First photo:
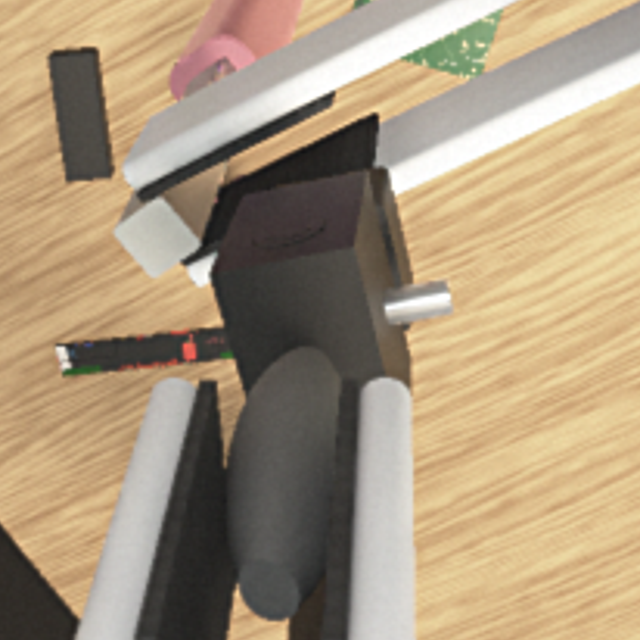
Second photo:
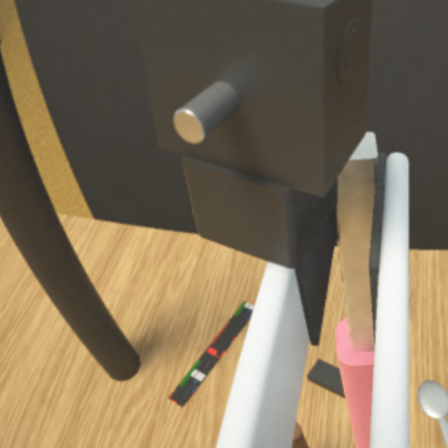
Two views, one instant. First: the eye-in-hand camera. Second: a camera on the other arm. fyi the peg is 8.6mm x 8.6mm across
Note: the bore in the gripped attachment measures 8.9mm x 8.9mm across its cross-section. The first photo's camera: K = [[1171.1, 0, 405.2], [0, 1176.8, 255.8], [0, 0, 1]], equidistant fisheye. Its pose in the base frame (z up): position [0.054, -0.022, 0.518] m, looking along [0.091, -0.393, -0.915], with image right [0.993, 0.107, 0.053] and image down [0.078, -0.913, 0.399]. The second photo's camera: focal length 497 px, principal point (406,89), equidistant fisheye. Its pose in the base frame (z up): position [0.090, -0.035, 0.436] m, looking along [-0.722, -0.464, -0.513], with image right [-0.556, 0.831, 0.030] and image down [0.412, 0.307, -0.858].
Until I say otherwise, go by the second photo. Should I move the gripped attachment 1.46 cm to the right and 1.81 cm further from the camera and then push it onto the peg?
No. Swing the gripped attachment's back end 4 degrees to the left, pivoting on its leading end. Roll it 23 degrees anticlockwise, as seen from its back end. Then make that move, and slide it straight on.

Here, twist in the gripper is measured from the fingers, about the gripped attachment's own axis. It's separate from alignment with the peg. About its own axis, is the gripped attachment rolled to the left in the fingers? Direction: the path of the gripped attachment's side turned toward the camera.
no
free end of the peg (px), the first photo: (156,238)
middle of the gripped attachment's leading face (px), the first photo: (338,236)
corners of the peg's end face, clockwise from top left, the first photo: (110,231), (160,194), (203,245), (153,280)
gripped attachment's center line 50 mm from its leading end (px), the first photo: (295,453)
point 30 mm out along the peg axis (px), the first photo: (105,364)
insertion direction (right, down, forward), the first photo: [-0.01, -0.45, 0.89]
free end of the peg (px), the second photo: (352,145)
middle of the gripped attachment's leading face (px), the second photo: (269,218)
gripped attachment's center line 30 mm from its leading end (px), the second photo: (254,22)
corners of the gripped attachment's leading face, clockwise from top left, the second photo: (250,174), (340,200), (295,272), (195,236)
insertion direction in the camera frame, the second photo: [0.00, 0.89, 0.45]
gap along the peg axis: 0.08 cm
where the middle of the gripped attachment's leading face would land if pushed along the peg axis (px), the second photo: (270,222)
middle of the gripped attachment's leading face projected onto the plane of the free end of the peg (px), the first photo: (339,233)

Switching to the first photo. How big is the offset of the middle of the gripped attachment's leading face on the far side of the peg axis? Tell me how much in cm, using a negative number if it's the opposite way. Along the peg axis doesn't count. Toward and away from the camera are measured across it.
-0.73

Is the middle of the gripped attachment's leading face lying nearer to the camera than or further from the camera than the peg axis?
nearer
